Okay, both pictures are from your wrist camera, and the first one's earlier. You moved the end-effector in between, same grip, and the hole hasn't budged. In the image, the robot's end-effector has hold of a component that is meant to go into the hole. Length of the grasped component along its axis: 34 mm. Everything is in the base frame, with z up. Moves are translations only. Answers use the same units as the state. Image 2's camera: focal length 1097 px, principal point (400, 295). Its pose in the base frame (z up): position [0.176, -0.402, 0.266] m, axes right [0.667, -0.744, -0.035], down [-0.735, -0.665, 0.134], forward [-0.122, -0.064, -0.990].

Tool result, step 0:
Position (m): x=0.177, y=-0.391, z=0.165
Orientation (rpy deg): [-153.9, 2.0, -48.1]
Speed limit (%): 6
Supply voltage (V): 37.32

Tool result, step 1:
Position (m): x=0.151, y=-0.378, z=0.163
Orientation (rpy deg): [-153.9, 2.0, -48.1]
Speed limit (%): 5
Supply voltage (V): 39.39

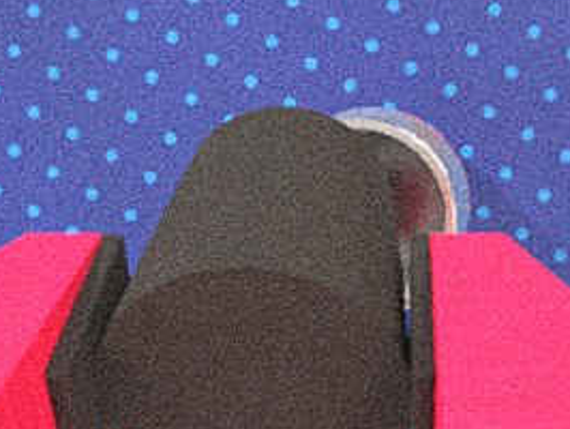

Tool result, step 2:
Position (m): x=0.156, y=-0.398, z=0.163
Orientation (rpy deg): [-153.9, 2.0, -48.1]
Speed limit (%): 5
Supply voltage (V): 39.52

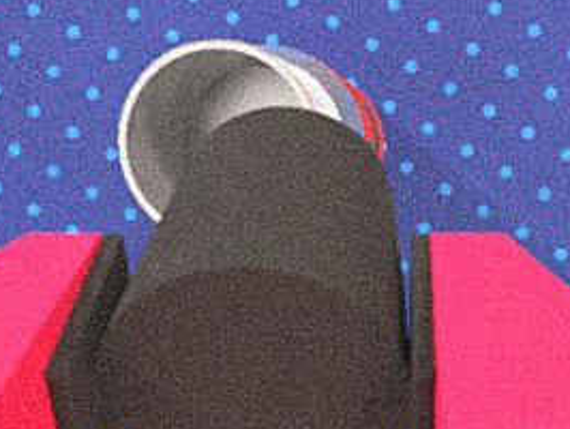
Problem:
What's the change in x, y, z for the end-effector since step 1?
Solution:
x=0.005, y=-0.020, z=0.000

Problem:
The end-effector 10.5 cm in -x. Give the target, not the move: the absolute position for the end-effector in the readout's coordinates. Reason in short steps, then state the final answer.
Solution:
Now at x=0.156, y=-0.398, z=0.163
Move by x=-0.105, y=0.000, z=0.000
x: 0.156 - 0.105 = 0.051
y: -0.398 + 0.000 = -0.398
z: 0.163 + 0.000 = 0.163
Answer: x=0.051, y=-0.398, z=0.163
